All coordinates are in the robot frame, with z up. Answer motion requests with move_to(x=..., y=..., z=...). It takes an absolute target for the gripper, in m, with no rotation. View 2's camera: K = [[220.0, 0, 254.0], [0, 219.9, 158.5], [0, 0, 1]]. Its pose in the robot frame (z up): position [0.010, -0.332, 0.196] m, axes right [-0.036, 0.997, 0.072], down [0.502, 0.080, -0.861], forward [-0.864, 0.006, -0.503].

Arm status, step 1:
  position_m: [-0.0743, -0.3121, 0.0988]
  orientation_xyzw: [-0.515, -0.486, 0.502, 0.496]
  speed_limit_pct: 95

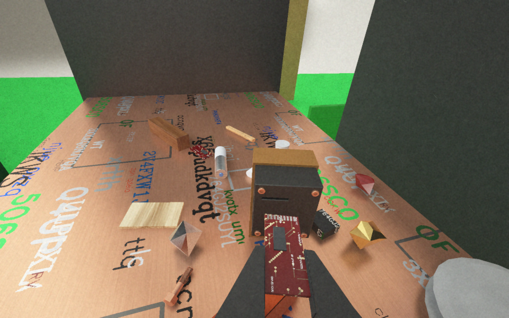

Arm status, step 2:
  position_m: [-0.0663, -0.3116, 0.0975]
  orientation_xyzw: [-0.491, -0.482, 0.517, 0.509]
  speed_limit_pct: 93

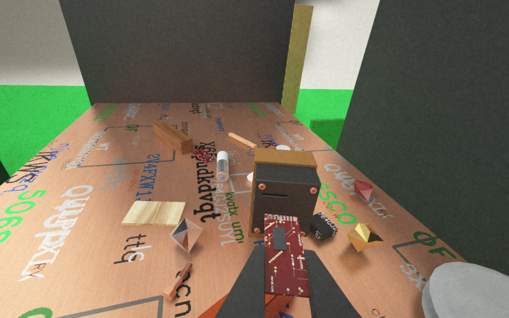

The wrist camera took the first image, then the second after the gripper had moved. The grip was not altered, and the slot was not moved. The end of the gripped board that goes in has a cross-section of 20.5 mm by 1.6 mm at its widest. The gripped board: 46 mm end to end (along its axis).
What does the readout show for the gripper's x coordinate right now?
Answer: -0.0663 m
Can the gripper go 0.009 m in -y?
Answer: move_to(x=-0.0663, y=-0.3206, z=0.0975)
